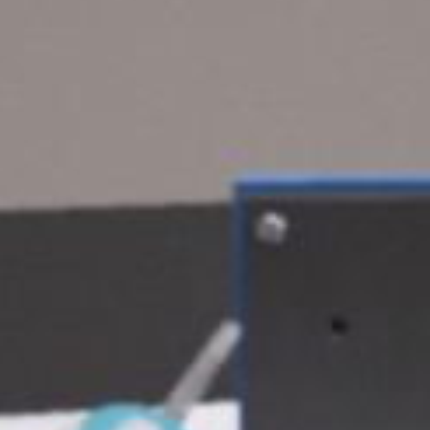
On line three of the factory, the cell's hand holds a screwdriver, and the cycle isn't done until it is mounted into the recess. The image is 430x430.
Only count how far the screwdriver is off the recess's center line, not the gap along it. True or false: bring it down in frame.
True
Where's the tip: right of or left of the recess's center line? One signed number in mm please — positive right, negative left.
-16
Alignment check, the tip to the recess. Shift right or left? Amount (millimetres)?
right, 16 mm
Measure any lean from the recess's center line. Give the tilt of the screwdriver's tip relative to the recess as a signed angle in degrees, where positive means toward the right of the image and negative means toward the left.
+1.8°
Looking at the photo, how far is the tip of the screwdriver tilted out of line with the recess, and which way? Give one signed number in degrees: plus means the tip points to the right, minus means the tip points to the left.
1.8°
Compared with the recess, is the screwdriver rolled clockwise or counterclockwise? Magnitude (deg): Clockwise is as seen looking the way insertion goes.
Can't tell exactly from this view: somewhere between 33.0° clockwise and 16.0° counterclockwise. A closer look or another angle would help.
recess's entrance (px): [337, 326]
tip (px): [230, 330]
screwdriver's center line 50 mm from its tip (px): [183, 400]
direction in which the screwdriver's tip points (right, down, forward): [0.05, -0.16, 0.99]
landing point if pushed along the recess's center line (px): [249, 287]
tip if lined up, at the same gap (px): [333, 377]
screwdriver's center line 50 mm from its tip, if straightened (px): [195, 409]
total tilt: 2.2°
